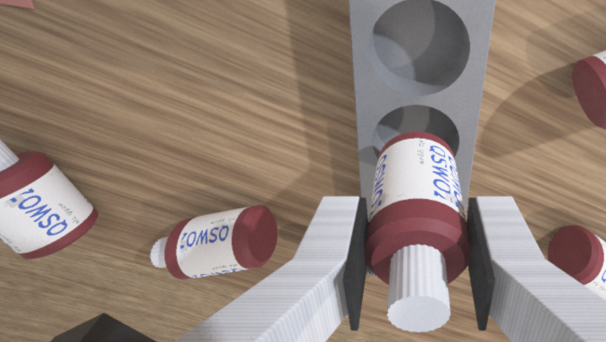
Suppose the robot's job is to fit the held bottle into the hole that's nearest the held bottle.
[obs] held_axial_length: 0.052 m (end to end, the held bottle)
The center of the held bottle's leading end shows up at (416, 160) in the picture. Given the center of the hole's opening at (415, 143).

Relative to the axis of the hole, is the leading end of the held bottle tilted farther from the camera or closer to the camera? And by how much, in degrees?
0°
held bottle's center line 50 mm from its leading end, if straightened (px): (418, 304)
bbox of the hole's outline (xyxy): [372, 105, 459, 176]
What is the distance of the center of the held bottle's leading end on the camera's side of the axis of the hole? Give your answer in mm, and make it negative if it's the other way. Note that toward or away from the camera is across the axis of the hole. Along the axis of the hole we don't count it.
-2.6
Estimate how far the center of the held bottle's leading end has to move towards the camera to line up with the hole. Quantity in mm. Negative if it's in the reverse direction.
2.6
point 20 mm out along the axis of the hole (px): (416, 179)
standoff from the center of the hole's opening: 6.9 mm
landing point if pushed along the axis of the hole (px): (415, 148)
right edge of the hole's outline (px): (459, 142)
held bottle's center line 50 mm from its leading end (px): (418, 304)
